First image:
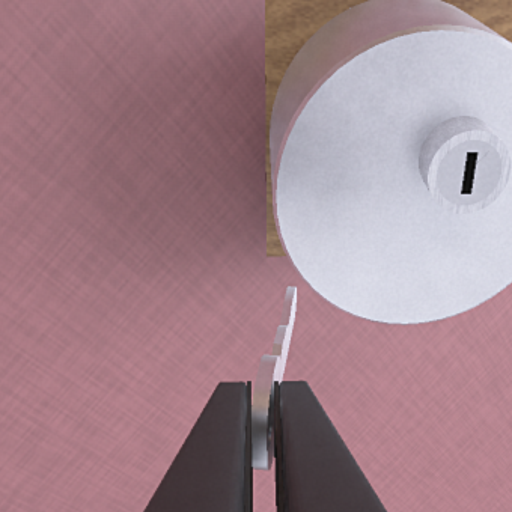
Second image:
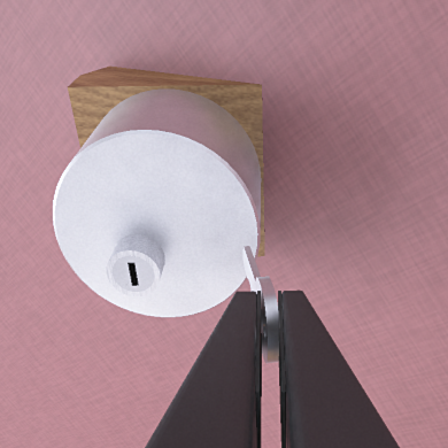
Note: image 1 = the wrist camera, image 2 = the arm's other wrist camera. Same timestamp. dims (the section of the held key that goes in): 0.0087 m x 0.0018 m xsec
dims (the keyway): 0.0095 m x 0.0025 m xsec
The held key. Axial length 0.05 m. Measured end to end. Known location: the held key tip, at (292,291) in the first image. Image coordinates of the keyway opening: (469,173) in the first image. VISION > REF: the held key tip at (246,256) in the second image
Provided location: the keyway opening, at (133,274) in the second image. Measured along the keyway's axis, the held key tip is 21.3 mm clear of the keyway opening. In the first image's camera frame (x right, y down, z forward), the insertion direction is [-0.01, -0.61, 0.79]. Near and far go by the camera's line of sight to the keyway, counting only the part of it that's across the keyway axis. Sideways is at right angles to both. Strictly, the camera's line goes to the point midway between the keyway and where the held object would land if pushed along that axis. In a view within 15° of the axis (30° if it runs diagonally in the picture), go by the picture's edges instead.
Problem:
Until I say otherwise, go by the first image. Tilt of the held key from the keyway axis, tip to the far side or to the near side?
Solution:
Near side

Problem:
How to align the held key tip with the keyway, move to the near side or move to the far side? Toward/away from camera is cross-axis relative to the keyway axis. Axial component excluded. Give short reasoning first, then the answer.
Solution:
The first image: tip at (292,291), keyway at (469,173)
The second image: tip at (246,256), keyway at (133,274)
Let g be the gap along the axis, d the offset away from the first image's camera, and s the offset to the right in the first image
s ≈ -45.0 mm
In the first image it looks -3.7 mm out along the axis: 0.39 g + 0.88 d + 0.28 s = -3.7
In the second image it looks -16.8 mm out along the axis: 0.55 g - 0.56 d + 0.62 s = -16.8
Solving: g = 21.0 mm, d = 0.8 mm
Final answer: Near side

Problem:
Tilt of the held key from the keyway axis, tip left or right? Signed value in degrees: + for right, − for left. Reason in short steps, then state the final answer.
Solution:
Tip at (292,291)
50 mm back along its center line: (259,448)
If it were straight, that would be at (304,424)
The difference has a component of 53.6 px left
At about 5.7 px/mm, that's 53.6 / 5.7 = 9.4 mm
Its rear end leans asin(9.4 / 50) = 11° that way, so its tip points right
Final answer: 11
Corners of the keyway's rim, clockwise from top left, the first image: (466,152), (478,152), (471,194), (460,194)
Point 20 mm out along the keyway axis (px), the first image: (491,204)
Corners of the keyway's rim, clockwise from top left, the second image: (127,262), (134,262), (138,285), (131,285)
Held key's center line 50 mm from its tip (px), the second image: (273,339)
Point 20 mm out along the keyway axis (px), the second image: (122,306)
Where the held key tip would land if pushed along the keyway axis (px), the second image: (247,224)
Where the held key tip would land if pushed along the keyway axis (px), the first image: (289,252)

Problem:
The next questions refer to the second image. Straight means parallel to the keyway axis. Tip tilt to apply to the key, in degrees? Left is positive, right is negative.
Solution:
-7°

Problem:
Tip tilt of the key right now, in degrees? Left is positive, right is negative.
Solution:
+7°
